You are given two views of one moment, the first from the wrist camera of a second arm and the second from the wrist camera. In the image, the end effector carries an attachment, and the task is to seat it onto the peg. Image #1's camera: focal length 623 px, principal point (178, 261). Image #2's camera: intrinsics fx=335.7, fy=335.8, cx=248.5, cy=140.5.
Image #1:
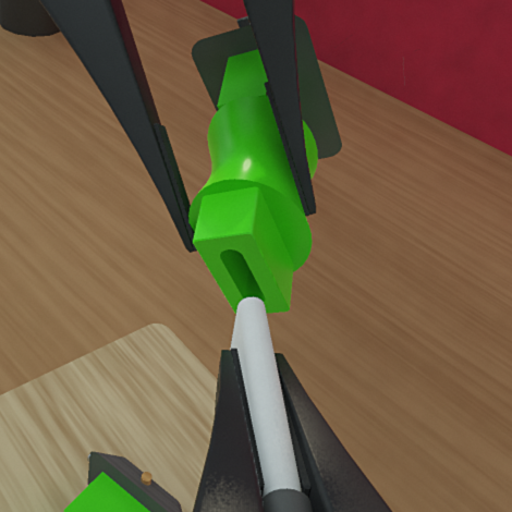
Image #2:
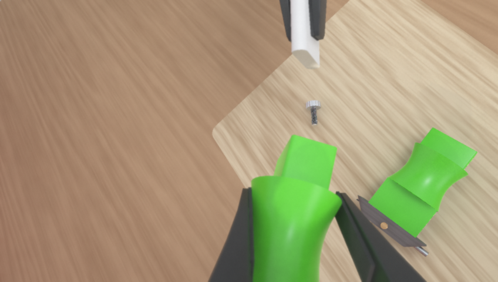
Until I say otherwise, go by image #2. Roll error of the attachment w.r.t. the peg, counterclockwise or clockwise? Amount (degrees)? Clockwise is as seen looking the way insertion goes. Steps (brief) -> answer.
Across its leading end, its midline runs from (283, 148) to (324, 160)
Matched to the peg, that would run from (284, 152) to (324, 157)
So it's rolled about 27° clockwise
Answer: 27 deg clockwise
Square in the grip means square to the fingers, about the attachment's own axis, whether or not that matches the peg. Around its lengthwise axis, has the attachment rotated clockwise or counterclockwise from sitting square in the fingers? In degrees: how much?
1 deg clockwise
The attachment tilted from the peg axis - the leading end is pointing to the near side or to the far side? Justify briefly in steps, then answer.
If it were straight, the attachment would be seen about 87° from end-on
It's seen about 71° from end-on
Its rear end leans 87 - 71 = 16° to the near side, so its leading end points to the far side
Answer: Far side
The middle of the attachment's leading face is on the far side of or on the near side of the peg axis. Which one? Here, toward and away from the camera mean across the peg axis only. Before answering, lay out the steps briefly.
Image #2: leading end at (304, 154), peg at (306, 60)
Image #1: leading end at (243, 278), peg at (244, 341)
Let g be the gap along the axis, d the offset away from image #2's camera, and s the offset to the right in image #2
s ≈ -1.9 mm
In image #2 it looks 35.5 mm out along the axis: 0.95 g + 0.32 d = 35.5
In image #1 it looks 16.6 mm out along the axis: 0.65 g - 0.76 d - 0.01 s = 16.6
Solving: g = 34.7 mm, d = 7.9 mm
Answer: Far side
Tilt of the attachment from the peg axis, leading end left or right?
Right
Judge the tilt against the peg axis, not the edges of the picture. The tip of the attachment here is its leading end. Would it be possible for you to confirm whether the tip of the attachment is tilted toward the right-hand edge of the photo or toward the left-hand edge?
It is tilted toward the right-hand edge.
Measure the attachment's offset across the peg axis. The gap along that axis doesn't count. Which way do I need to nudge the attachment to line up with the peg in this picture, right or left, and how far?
Right, 1.9 mm
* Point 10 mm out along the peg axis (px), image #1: (240, 312)
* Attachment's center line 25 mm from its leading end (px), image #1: (253, 210)
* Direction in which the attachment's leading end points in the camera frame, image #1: [-0.18, 0.78, -0.60]
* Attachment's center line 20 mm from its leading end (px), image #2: (291, 204)
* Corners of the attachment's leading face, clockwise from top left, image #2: (292, 133), (338, 147), (313, 171), (277, 160)
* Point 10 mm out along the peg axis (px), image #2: (307, 86)
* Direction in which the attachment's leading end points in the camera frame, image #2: [0.28, -0.90, 0.33]
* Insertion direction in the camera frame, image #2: [-0.01, -1.00, 0.10]
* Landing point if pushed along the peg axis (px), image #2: (301, 67)
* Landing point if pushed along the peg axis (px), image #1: (257, 368)
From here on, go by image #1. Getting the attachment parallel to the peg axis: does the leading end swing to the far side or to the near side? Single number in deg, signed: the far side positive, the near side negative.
-17
